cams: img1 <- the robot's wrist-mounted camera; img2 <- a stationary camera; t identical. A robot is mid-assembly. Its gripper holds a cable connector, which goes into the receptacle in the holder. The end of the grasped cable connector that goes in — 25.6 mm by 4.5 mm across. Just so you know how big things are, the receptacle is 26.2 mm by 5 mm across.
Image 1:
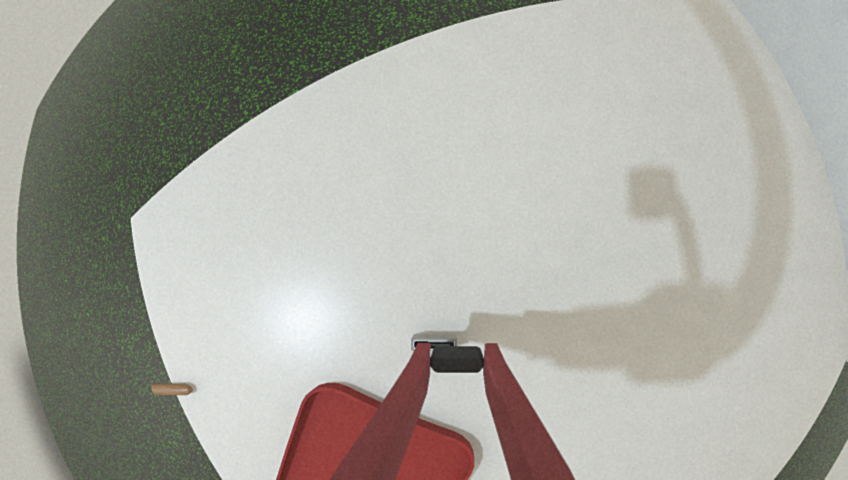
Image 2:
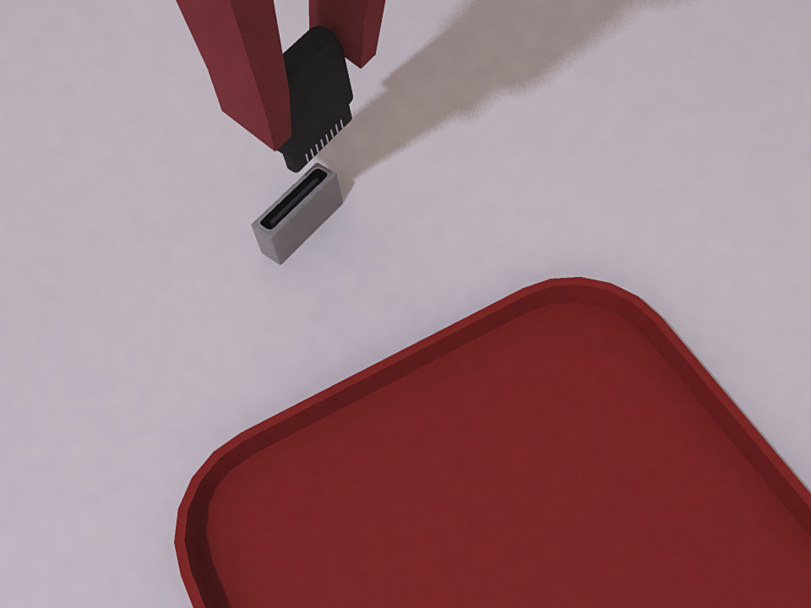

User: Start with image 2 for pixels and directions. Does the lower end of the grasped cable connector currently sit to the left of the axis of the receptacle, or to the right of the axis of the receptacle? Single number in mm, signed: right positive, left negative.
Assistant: 12
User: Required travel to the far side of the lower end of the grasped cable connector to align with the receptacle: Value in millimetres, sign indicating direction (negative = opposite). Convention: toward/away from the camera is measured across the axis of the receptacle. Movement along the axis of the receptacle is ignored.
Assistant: -8
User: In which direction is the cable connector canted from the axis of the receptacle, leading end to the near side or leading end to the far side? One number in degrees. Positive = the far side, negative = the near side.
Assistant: 1
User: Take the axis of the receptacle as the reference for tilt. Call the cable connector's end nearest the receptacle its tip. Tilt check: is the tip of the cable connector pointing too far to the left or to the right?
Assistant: right
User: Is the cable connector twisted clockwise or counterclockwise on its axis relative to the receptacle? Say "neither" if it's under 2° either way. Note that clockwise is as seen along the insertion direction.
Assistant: neither
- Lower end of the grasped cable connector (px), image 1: (457, 349)
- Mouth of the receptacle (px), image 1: (434, 345)
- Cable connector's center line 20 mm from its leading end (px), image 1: (457, 358)
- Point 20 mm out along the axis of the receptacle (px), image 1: (432, 352)
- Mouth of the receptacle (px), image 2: (294, 198)
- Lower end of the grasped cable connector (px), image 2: (320, 142)
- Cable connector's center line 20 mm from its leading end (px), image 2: (306, 94)
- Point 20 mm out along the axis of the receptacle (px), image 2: (281, 153)
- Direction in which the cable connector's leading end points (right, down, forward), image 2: [0.10, 0.50, 0.86]
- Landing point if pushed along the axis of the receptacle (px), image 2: (326, 168)
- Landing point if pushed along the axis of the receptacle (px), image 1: (456, 345)
